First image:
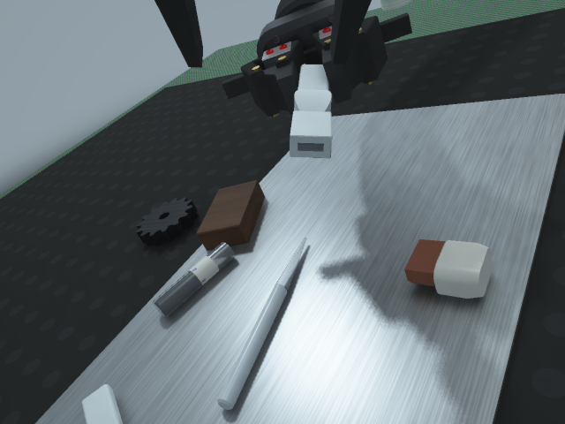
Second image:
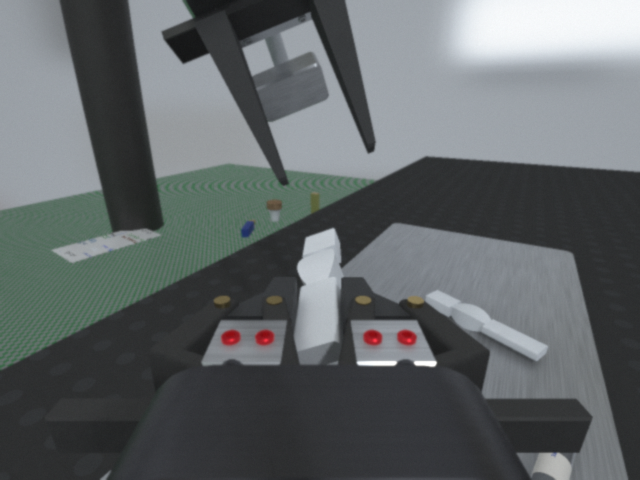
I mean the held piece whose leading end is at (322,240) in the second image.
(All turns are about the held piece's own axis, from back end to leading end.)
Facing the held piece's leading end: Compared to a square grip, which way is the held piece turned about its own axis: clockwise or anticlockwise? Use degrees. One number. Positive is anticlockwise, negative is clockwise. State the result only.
-21
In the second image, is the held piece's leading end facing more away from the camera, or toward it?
away
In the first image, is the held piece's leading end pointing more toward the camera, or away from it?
toward
